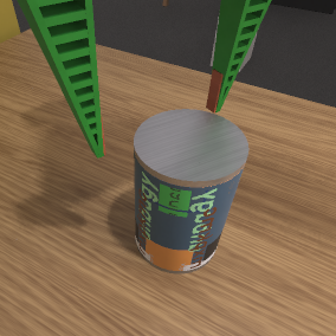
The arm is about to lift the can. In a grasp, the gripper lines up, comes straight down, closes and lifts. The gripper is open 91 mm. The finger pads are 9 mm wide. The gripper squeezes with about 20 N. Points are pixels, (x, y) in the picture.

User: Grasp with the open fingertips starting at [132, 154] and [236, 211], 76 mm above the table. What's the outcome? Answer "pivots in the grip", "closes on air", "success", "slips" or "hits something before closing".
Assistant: success
